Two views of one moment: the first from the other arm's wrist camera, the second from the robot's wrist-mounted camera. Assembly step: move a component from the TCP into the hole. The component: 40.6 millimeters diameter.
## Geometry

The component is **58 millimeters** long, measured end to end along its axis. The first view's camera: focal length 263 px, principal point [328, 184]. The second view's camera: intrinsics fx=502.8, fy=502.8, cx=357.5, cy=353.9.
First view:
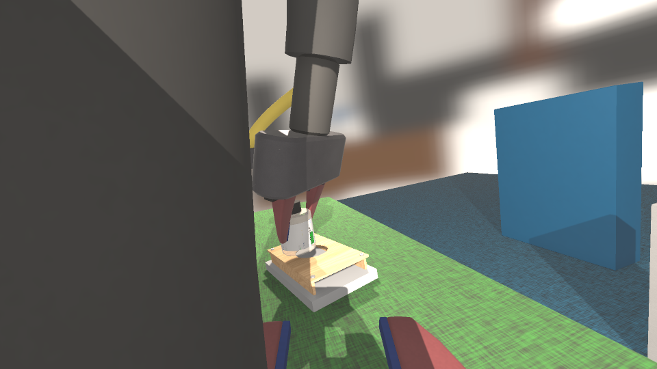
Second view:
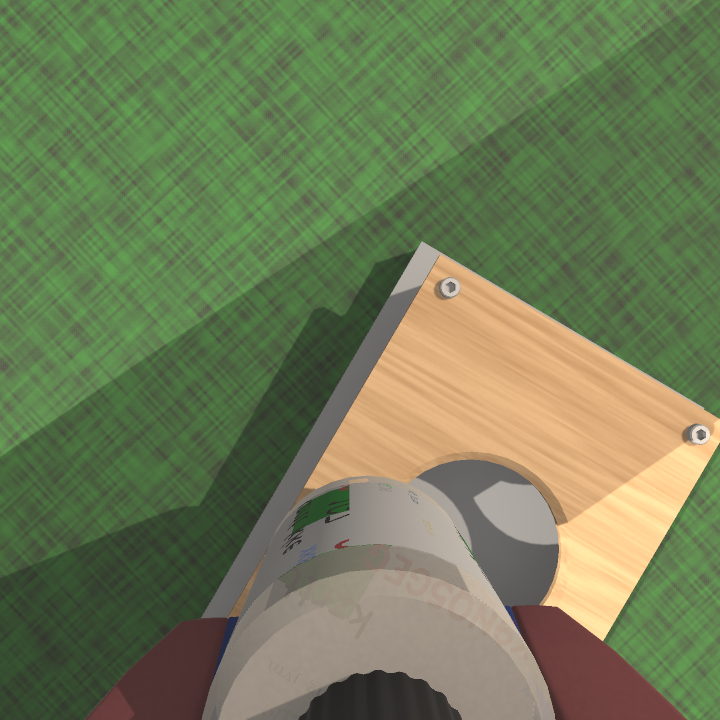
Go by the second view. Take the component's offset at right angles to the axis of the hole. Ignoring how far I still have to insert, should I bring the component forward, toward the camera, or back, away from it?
I should bring it back.

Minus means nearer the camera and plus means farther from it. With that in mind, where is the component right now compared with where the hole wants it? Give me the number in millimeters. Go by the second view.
-8 mm

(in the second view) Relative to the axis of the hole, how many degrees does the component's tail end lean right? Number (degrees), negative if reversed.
0

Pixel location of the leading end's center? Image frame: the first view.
[299, 249]

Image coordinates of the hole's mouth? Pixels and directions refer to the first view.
[311, 250]

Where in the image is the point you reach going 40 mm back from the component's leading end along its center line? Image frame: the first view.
[293, 217]

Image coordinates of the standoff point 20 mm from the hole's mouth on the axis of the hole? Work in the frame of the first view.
[308, 235]

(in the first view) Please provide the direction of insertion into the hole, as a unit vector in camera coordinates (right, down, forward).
[0.15, 0.98, 0.15]

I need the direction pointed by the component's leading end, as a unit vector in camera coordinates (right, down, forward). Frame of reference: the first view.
[0.15, 0.98, 0.14]

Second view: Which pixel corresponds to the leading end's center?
[366, 573]

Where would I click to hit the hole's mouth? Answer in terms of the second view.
[471, 553]

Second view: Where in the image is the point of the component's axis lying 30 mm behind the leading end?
[373, 668]

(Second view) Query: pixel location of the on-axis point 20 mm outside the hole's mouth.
[496, 597]

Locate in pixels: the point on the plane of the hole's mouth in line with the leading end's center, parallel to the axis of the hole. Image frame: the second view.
[365, 551]

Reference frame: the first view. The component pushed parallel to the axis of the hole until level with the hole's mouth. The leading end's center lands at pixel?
[301, 258]

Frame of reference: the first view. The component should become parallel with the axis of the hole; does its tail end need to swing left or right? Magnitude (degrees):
0°

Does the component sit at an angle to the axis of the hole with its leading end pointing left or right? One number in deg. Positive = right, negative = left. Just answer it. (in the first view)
0

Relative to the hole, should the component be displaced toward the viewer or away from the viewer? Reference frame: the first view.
Away from the viewer

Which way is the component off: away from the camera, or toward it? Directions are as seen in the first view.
toward
